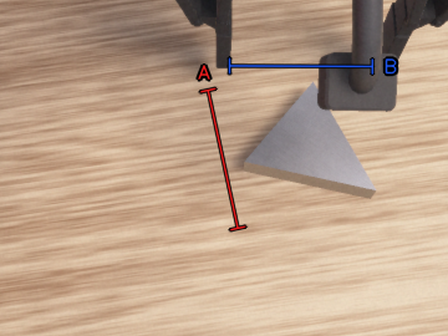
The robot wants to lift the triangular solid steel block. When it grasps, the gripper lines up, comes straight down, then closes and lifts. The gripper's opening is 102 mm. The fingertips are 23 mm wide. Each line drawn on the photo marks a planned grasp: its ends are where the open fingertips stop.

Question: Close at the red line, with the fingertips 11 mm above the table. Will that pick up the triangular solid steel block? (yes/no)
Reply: no
